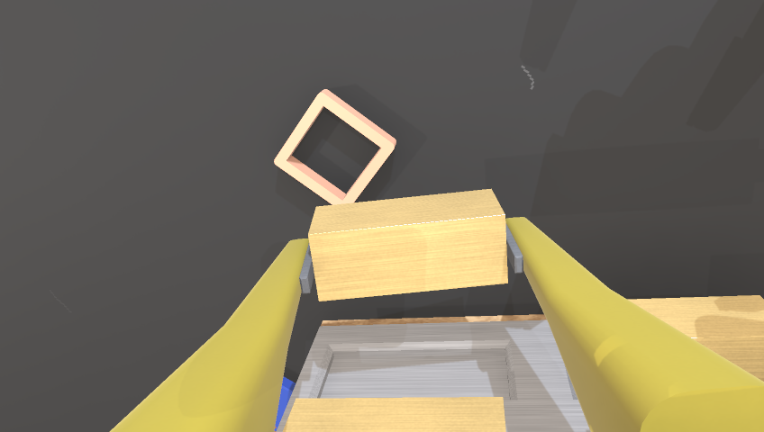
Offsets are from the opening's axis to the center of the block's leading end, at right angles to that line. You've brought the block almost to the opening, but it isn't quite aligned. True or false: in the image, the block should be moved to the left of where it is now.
True

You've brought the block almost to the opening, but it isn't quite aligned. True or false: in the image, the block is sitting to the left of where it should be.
False

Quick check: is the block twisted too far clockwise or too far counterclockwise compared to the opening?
counterclockwise
